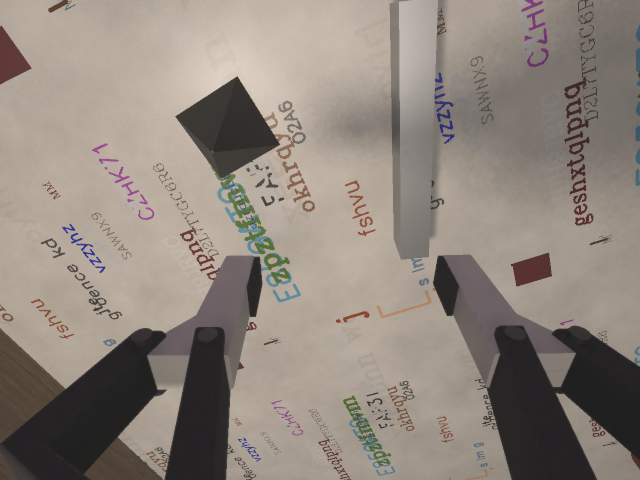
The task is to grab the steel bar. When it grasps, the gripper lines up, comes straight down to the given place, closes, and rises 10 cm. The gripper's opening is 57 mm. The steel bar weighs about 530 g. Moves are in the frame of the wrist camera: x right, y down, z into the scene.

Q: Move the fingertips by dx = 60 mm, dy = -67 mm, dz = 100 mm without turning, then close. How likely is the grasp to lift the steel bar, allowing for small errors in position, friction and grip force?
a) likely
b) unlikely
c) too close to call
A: a

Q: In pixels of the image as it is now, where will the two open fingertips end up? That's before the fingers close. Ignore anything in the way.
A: [389, 142] and [486, 142]
